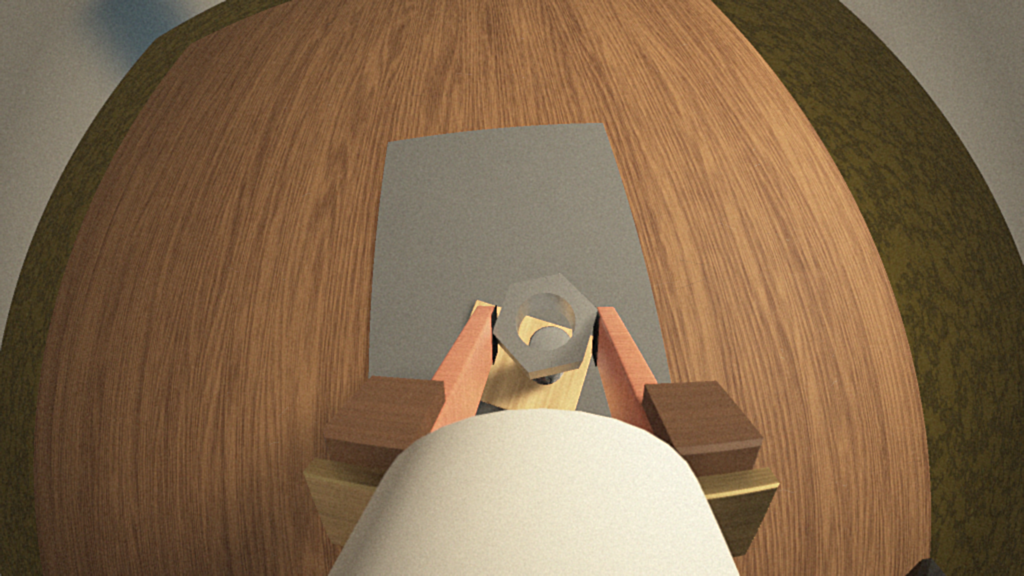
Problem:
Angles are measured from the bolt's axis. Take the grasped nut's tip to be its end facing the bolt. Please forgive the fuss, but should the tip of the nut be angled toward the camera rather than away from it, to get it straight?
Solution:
Yes

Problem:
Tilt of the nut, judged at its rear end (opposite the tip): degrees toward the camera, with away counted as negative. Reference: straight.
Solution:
3°

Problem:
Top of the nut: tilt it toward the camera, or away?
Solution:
Away

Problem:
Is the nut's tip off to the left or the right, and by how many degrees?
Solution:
The right, 2°

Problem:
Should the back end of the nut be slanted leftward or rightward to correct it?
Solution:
It should be slanted rightward.

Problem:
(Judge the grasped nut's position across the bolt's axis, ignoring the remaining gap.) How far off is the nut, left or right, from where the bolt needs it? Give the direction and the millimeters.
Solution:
4.1 mm left
